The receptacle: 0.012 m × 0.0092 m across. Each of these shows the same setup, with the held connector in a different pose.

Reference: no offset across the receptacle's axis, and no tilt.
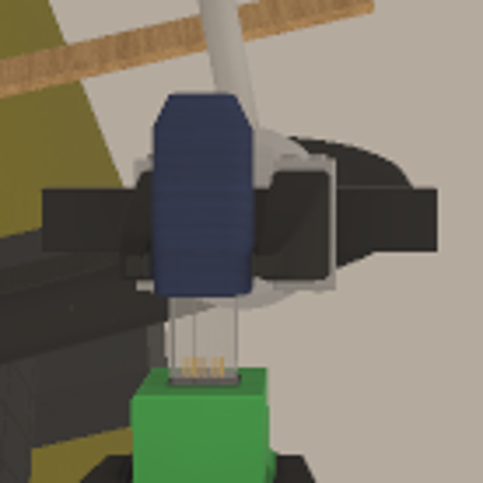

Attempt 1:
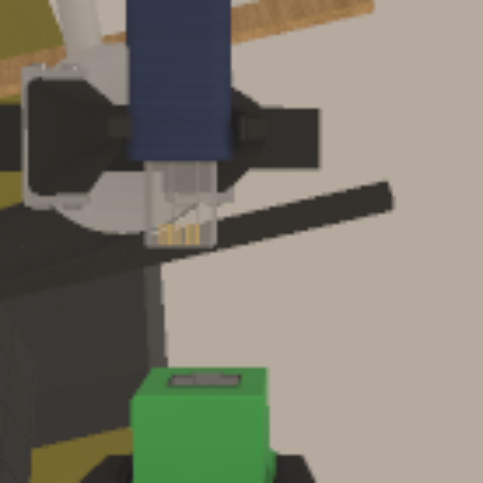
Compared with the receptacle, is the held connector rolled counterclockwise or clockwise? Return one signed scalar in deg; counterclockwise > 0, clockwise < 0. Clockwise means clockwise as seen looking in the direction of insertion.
-2

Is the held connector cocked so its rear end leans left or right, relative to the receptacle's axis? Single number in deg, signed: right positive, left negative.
0

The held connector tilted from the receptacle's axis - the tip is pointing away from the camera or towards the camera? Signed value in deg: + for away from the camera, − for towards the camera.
0

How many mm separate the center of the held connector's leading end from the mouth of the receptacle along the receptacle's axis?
24.7 mm

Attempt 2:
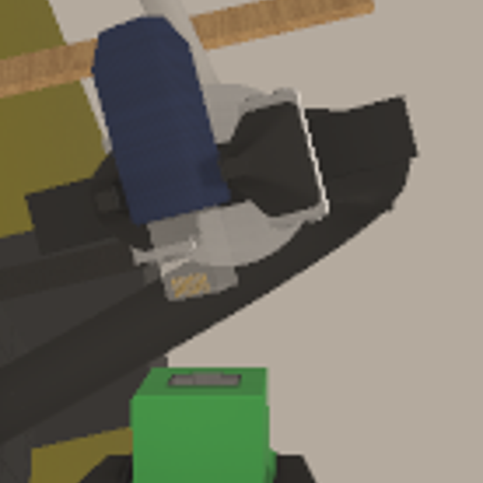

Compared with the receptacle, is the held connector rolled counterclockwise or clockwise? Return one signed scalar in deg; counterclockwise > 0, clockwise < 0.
-28

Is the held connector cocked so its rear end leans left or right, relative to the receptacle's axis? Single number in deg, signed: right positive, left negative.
-15

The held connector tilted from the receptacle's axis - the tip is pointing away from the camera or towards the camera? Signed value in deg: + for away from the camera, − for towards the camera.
-2

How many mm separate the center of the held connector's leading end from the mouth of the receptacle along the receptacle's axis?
15.6 mm

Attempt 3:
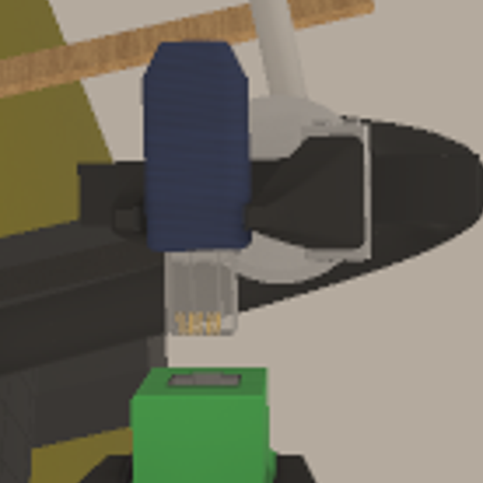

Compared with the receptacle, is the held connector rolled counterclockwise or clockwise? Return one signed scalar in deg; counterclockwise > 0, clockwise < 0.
-4

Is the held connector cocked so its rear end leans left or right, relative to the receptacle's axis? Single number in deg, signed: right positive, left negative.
-1

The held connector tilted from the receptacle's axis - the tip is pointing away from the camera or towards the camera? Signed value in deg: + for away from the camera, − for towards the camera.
0

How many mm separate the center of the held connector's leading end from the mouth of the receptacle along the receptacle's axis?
9.6 mm

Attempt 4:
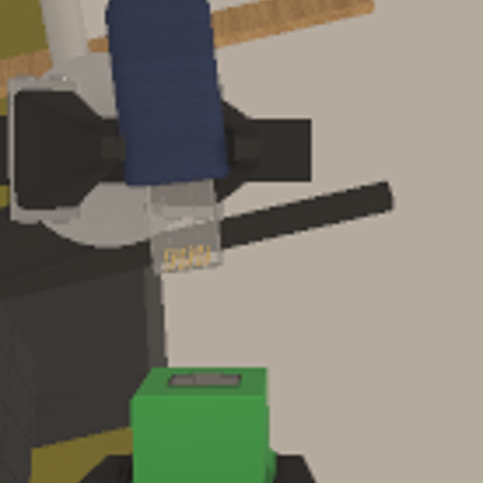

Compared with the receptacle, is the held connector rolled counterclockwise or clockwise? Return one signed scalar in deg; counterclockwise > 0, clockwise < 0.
+11

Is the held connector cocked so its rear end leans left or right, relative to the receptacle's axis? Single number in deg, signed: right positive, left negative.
-6

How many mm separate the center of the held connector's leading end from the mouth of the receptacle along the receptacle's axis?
21.1 mm

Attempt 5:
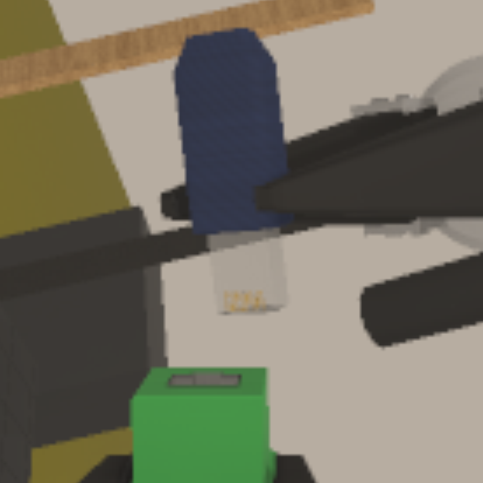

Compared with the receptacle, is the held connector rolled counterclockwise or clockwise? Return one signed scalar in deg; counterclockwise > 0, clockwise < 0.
-21

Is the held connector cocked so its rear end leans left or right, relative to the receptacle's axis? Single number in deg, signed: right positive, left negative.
-7

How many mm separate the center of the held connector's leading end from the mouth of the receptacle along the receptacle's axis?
12.4 mm

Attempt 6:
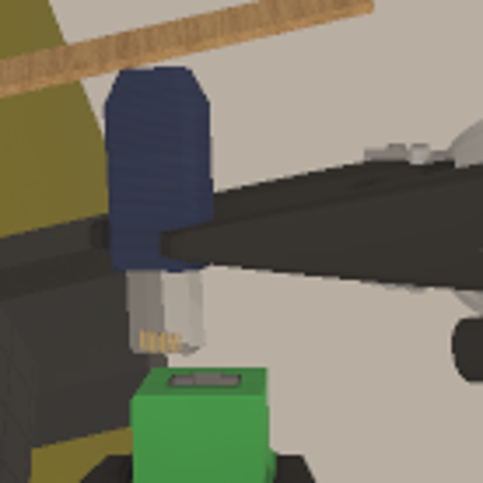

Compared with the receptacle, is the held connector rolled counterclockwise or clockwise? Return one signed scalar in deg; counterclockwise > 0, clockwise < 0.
-15

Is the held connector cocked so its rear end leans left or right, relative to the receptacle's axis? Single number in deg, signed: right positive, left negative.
-2

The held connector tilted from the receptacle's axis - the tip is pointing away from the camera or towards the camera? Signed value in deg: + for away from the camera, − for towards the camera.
+1

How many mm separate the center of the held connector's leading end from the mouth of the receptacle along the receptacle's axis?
5.6 mm

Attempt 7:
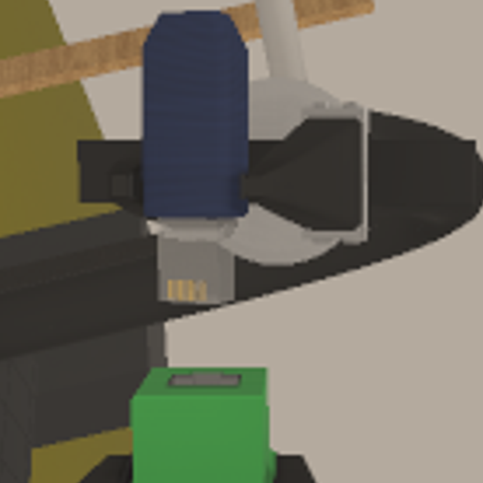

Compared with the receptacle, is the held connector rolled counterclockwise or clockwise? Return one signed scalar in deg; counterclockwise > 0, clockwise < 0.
-21

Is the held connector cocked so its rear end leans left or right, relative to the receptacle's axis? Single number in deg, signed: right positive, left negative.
0

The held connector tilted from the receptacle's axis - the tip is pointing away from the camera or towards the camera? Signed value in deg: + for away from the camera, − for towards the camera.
0

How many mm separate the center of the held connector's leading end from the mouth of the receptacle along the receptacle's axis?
14.9 mm
